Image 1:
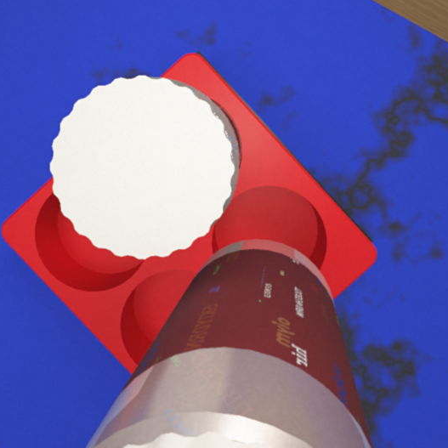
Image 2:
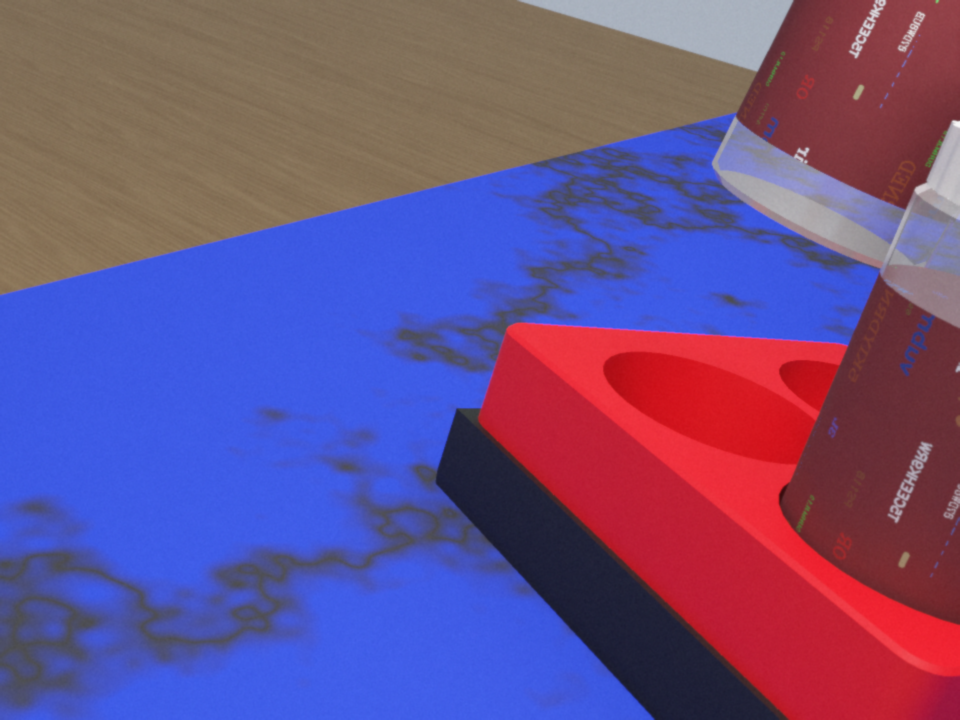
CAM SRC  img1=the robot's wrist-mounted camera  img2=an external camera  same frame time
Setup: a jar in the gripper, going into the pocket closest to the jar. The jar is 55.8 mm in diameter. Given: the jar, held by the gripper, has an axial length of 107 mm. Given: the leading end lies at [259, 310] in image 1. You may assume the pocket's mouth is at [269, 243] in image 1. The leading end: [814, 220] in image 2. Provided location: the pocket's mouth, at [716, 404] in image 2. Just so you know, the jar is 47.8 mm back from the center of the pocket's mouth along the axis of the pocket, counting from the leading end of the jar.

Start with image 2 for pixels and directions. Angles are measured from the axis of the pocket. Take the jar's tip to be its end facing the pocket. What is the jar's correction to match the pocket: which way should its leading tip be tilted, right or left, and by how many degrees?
Right, 7 degrees
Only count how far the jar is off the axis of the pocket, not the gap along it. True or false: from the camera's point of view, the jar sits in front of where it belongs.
False
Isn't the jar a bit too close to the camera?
No
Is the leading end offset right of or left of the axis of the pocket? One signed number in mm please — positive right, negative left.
5.4
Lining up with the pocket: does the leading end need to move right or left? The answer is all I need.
Left
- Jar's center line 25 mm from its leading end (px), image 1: [254, 345]
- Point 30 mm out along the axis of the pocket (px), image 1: [274, 263]
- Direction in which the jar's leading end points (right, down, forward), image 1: [0.12, -0.03, 0.99]
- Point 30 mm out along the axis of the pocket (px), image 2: [761, 291]
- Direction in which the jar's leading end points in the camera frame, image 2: [-0.39, 0.85, 0.37]
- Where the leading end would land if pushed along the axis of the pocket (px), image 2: [743, 397]
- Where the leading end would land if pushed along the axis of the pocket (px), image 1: [255, 265]
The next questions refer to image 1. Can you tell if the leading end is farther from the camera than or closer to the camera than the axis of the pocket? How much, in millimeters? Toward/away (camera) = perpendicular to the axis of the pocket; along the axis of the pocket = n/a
10.4 mm farther
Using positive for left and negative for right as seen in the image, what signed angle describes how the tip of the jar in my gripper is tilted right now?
-6°
